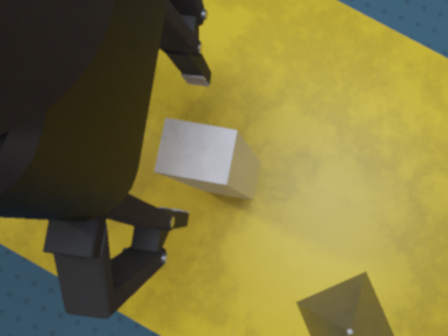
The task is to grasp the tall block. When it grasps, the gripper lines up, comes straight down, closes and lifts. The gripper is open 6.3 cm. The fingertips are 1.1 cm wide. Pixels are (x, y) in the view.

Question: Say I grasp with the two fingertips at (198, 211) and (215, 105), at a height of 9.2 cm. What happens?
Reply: It's held firmly, and lifts cleanly.
